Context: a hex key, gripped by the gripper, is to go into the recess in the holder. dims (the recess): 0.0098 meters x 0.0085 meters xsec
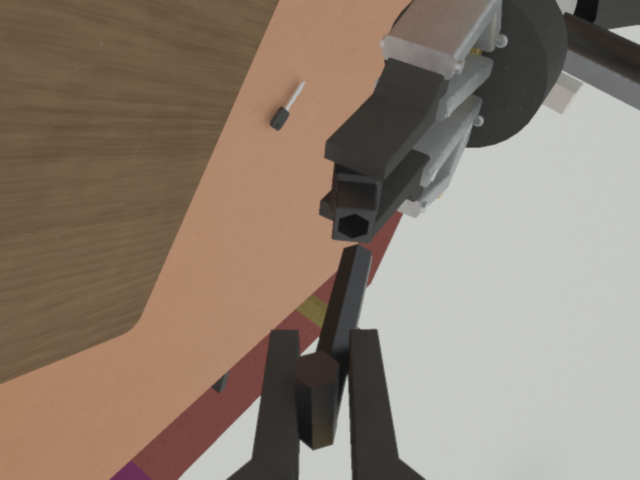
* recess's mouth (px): (353, 226)
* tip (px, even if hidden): (357, 254)
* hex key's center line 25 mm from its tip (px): (340, 325)
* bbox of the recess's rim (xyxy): [337, 214, 369, 238]
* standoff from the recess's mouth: 11.1 mm
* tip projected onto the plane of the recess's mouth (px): (359, 226)

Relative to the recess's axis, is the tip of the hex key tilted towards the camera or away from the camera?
away

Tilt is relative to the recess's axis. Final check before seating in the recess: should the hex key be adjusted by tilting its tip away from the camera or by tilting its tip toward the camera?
It should be adjusted by tilting its tip 2° toward the camera.

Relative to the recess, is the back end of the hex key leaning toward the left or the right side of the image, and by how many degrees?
Toward the left side, 7 degrees
